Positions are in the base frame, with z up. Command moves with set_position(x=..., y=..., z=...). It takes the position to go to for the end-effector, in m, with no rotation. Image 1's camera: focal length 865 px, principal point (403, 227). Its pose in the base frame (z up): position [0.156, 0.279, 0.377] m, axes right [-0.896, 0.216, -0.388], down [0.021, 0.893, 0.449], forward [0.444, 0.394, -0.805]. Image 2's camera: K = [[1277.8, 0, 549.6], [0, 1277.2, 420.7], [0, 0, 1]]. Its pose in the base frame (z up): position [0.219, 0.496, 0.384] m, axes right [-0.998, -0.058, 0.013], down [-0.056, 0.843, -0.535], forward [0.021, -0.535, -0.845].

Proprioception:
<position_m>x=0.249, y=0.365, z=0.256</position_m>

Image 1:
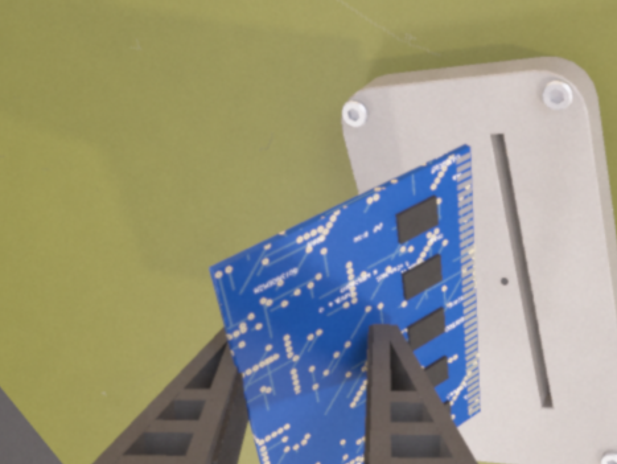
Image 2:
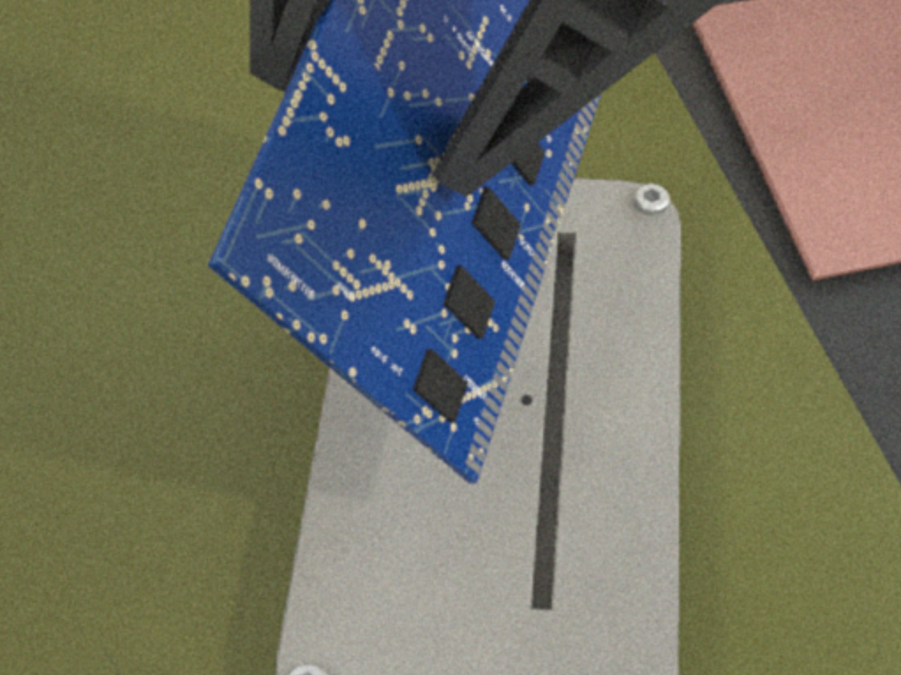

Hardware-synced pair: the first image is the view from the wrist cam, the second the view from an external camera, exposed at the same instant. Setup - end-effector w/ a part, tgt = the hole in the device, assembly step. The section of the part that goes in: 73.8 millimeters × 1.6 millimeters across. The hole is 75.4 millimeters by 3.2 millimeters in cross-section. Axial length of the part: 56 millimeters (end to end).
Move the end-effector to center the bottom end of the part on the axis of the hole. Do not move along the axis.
set_position(x=0.246, y=0.375, z=0.256)
